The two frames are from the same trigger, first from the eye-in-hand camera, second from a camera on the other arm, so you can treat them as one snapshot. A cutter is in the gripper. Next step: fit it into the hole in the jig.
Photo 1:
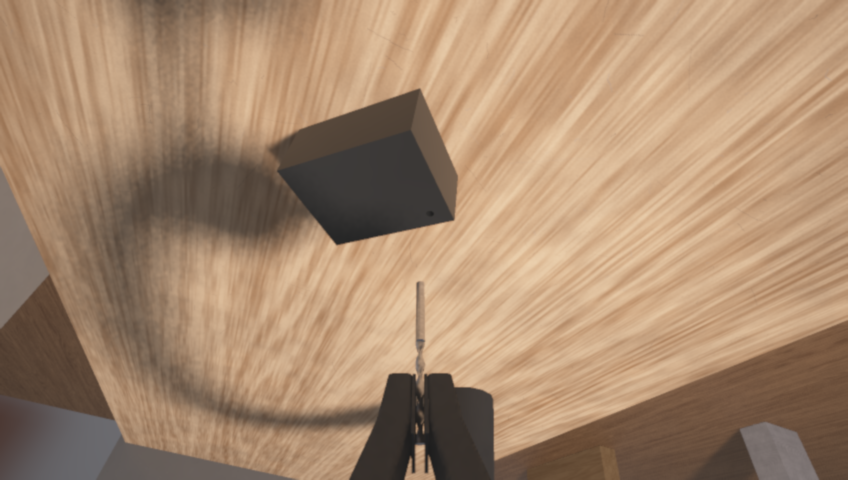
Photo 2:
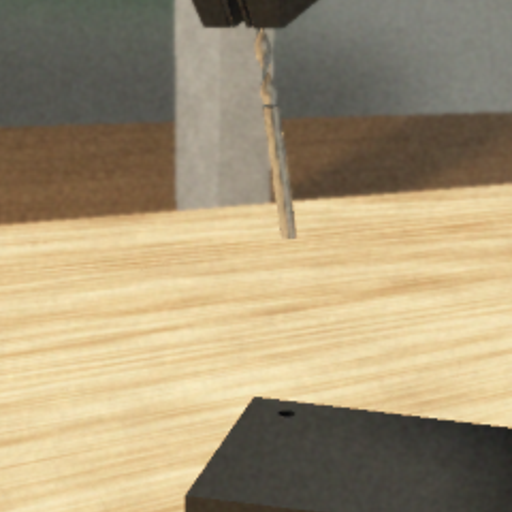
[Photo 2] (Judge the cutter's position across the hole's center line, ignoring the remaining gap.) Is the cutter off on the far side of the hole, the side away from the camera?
No
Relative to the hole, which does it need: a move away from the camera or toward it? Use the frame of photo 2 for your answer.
away
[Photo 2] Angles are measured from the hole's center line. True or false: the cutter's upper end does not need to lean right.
false
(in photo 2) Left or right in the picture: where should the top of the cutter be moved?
Right
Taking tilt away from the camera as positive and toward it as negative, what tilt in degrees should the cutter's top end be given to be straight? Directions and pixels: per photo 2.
+2°
